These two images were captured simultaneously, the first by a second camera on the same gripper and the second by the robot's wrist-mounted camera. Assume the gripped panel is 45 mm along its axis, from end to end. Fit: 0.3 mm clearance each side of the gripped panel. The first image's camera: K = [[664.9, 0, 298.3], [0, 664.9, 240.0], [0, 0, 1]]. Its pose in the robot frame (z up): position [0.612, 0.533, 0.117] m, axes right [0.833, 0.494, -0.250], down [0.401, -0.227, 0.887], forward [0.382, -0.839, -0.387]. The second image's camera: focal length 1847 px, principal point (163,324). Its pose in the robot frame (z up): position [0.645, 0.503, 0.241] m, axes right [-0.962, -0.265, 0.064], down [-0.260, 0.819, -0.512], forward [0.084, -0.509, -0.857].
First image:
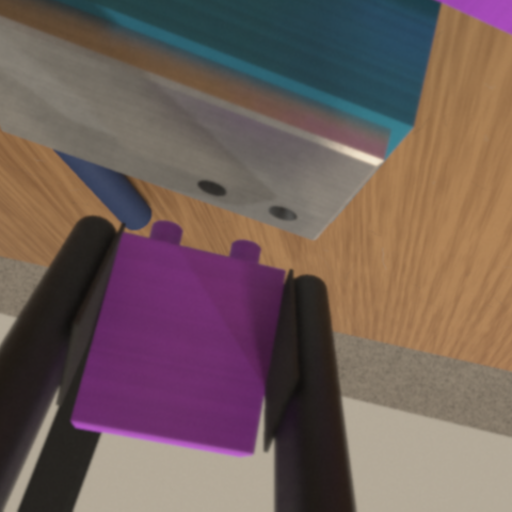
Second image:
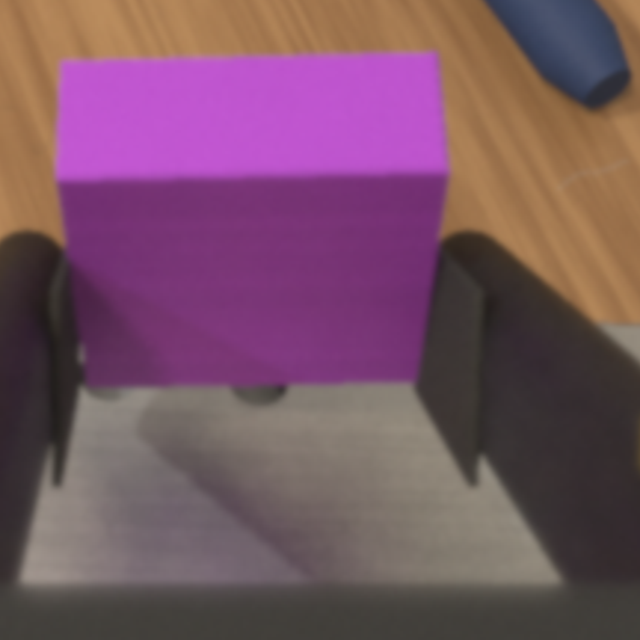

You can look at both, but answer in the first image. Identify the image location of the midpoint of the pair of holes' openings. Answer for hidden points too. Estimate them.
(247,201)
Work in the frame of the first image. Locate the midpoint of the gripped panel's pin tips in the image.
(208,234)
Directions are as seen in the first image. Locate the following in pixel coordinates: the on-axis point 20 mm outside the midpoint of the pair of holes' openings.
(223,277)
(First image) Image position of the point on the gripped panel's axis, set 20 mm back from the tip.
(188,321)
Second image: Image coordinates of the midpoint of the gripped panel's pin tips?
(249,360)
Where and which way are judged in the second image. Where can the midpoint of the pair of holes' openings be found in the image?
(183,376)
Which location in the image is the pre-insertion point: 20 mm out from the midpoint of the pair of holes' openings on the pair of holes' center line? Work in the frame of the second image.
(197,287)
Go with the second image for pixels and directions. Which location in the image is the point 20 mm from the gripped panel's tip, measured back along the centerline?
(250,262)
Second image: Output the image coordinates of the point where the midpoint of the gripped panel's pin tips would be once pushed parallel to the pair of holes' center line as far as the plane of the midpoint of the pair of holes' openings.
(237,417)
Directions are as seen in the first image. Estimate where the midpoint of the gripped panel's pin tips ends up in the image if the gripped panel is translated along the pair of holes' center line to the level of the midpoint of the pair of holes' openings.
(225,183)
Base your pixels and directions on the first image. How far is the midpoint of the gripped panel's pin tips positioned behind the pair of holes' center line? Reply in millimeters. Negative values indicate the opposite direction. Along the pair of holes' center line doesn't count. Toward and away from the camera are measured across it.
-5.5
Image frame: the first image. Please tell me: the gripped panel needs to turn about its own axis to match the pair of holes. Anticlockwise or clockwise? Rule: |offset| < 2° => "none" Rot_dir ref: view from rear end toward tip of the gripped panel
none
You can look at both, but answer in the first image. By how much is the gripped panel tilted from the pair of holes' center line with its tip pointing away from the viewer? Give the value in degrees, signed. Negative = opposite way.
-0.6
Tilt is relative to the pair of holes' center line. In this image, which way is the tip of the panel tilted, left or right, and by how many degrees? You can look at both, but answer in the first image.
Left, 5.8 degrees
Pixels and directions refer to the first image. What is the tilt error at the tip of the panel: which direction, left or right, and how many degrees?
Left, 5.8°
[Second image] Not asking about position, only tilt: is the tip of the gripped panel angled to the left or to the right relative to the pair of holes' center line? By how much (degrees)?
5.8° right
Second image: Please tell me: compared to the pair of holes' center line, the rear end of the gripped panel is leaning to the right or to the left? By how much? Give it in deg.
5.8° left
